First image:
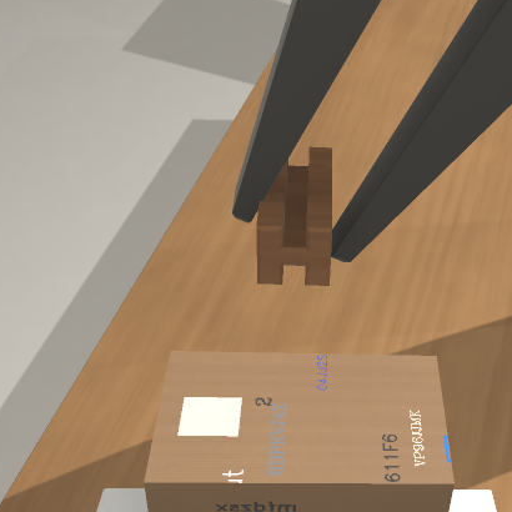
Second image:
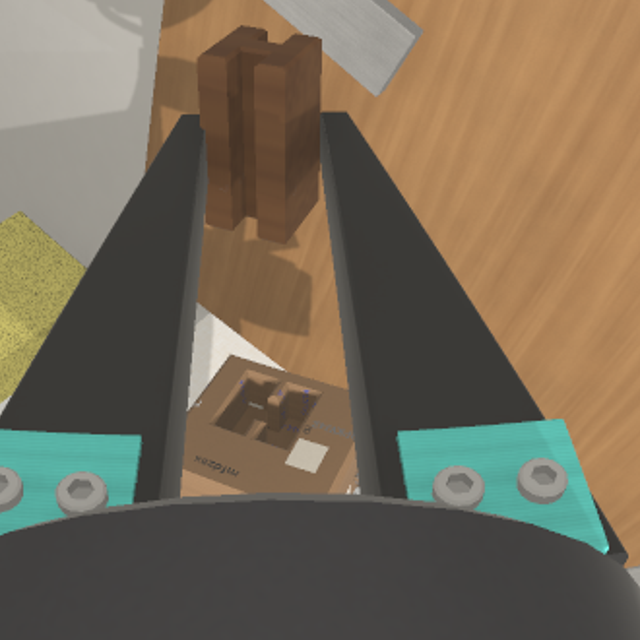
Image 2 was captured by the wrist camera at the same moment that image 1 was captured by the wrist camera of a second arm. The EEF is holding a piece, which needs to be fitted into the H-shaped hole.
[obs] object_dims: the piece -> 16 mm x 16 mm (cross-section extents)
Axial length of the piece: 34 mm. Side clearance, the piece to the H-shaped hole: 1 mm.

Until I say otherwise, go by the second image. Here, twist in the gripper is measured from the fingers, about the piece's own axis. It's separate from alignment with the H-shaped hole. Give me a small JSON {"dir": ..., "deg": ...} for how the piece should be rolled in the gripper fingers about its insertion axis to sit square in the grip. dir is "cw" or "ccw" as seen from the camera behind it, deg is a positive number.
{"dir": "ccw", "deg": 25}
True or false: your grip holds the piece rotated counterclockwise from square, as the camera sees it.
False
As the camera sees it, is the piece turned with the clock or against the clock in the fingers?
with
